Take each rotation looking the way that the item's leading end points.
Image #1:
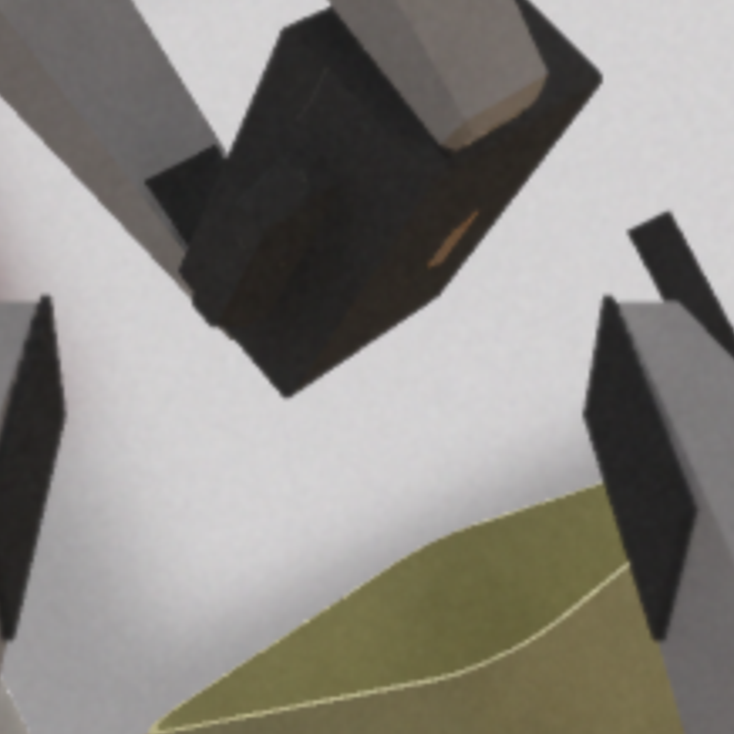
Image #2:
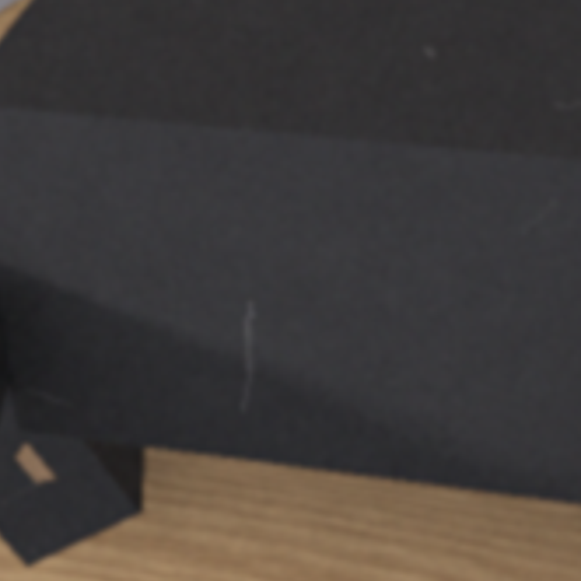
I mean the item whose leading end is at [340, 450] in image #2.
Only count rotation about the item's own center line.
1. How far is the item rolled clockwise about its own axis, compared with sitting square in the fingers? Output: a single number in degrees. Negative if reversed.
11
